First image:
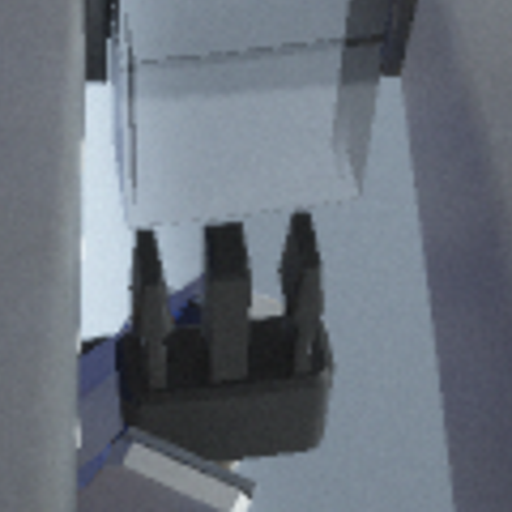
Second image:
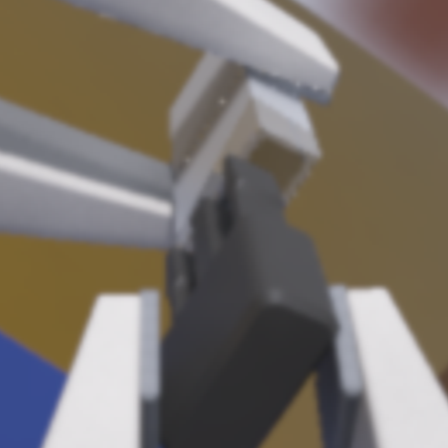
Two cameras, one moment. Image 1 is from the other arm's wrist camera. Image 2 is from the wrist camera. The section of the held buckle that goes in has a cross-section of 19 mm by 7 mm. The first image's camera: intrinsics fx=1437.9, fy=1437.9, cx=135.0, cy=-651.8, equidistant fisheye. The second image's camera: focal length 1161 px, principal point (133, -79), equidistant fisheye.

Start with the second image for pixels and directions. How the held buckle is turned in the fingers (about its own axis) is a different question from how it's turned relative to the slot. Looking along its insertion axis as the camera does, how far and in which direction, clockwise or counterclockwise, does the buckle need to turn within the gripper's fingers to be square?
It needs to turn 29° counterclockwise in the fingers.
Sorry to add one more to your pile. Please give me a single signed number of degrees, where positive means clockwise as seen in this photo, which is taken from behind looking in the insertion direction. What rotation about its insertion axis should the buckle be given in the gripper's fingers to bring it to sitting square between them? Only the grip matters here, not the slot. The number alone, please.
-29
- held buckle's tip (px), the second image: (219, 215)
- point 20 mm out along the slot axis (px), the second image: (262, 272)
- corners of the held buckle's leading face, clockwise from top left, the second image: (227, 152), (273, 174), (210, 276), (165, 255)
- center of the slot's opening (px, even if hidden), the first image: (235, 177)
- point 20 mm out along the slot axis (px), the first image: (228, 282)
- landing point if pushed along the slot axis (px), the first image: (229, 215)
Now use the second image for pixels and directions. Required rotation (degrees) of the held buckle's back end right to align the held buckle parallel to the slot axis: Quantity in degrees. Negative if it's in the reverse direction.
-1
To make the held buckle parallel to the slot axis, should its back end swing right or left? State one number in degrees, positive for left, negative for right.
+1
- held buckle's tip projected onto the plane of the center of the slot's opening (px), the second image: (216, 196)
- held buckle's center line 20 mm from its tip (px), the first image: (224, 344)
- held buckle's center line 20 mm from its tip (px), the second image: (231, 287)
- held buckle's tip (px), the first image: (227, 248)
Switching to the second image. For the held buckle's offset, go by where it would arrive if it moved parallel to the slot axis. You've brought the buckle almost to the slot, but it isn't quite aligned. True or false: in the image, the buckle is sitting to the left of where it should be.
True
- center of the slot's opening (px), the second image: (248, 203)
